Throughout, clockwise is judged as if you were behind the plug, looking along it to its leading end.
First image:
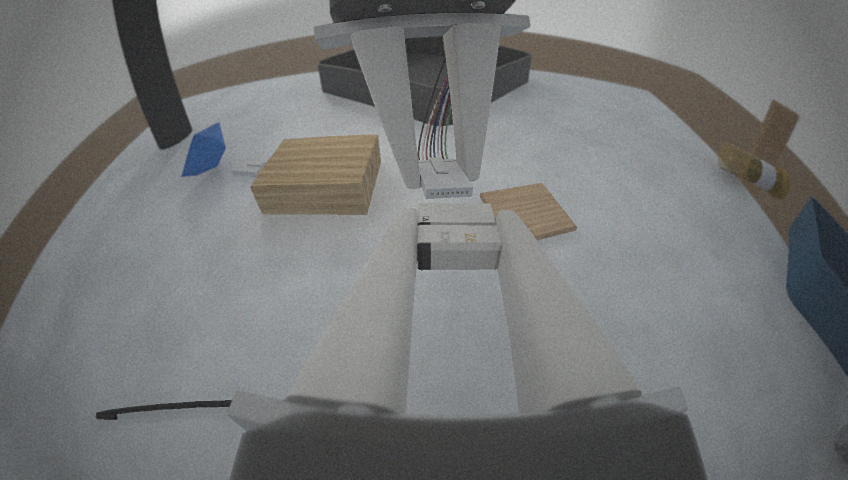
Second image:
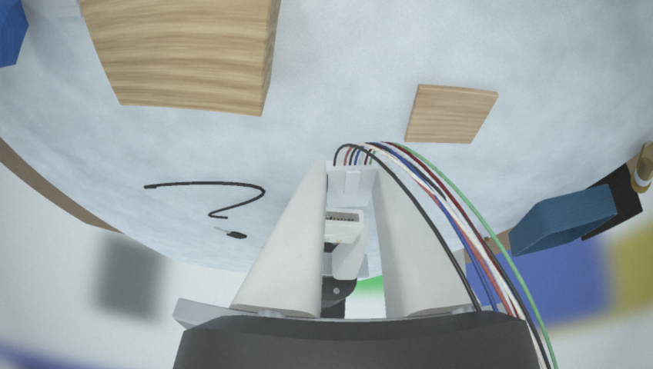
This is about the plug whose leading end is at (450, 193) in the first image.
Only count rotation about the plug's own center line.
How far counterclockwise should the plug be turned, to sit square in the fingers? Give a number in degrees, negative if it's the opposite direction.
-5

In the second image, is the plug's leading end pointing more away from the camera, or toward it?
away
